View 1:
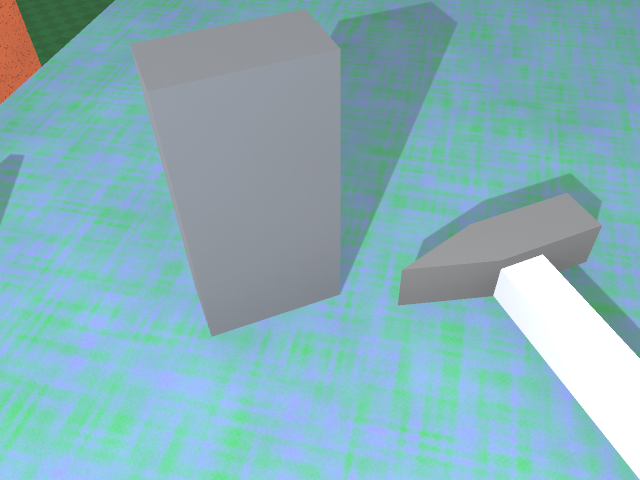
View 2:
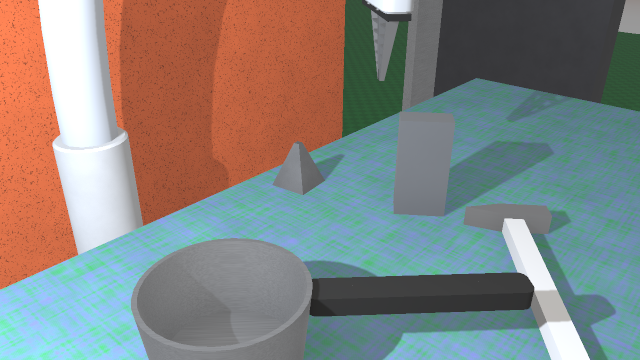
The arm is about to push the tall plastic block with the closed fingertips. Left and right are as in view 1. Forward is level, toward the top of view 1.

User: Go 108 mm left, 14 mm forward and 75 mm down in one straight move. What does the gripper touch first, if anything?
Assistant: Nothing
